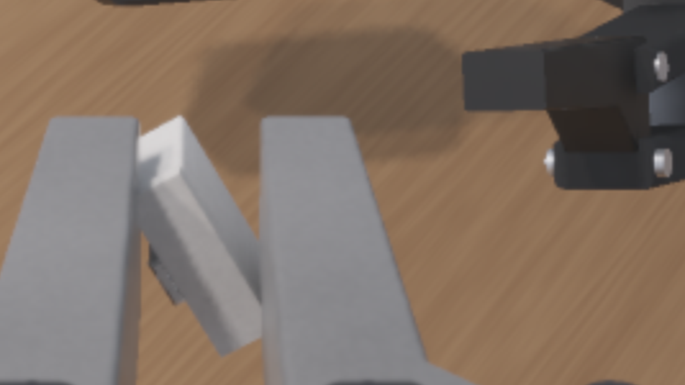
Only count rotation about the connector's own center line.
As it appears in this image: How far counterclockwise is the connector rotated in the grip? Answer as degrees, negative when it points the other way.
29.8
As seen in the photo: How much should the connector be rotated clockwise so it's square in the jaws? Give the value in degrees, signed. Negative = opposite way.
29.8
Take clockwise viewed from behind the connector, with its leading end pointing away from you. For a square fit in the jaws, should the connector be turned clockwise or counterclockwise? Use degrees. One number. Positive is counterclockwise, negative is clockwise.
-29.8
